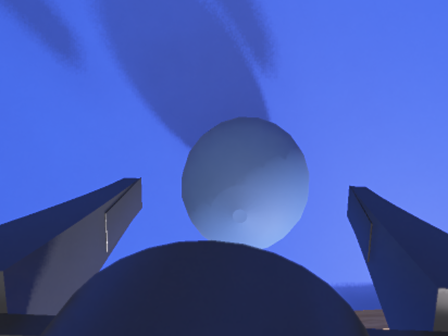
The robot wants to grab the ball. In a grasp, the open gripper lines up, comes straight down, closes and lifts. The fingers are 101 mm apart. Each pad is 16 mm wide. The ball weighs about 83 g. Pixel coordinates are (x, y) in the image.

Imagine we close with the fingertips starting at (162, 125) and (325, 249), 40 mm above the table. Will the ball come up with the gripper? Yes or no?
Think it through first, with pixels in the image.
Way in: clear.
The fingers overlap it by 24 mm from their tips.
Width at the pads: 61 mm
Once gripped, the pads press on it about 10° from head-on.
Weight: about 83 g
Center of mass: (246, 179), 1 mm horizontally from the middle of where it's gripped
The pads can hold that.
Answer: Yes
